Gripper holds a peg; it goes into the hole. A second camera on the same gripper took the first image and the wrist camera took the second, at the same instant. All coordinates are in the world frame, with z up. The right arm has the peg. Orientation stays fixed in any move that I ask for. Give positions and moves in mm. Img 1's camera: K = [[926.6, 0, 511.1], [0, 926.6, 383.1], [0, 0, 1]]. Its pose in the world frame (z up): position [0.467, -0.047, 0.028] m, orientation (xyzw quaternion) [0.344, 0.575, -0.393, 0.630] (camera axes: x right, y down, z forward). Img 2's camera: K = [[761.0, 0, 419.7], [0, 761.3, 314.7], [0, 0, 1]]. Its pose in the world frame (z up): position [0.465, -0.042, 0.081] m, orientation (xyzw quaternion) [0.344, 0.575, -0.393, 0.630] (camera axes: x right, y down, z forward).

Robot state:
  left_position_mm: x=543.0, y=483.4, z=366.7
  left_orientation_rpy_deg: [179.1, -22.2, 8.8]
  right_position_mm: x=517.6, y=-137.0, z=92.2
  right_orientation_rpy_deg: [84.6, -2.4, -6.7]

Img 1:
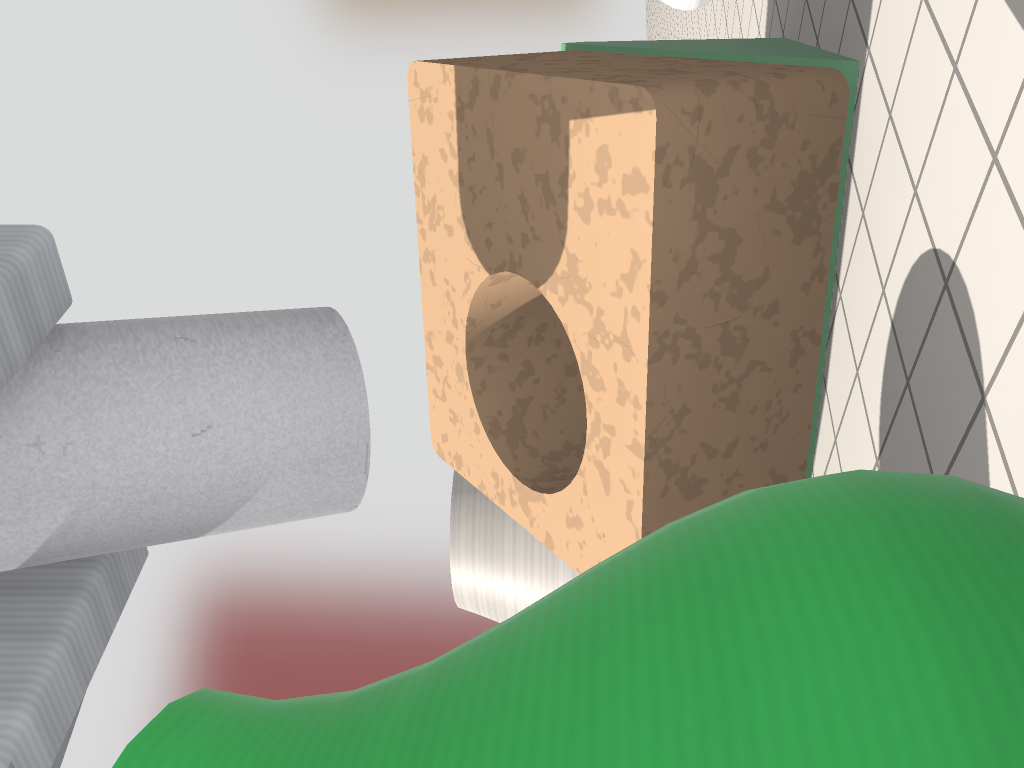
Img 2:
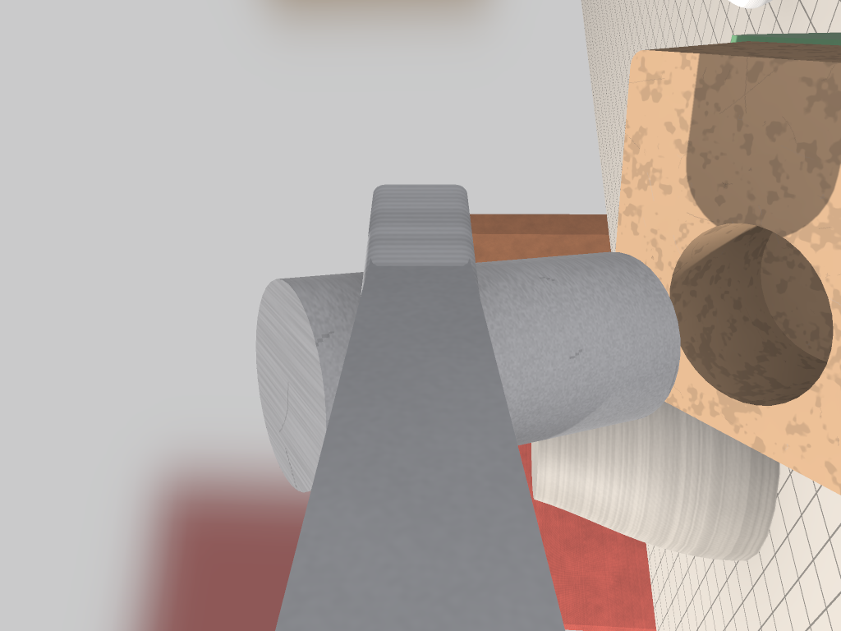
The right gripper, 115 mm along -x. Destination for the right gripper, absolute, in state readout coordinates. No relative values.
x=402.6, y=-137.0, z=92.2
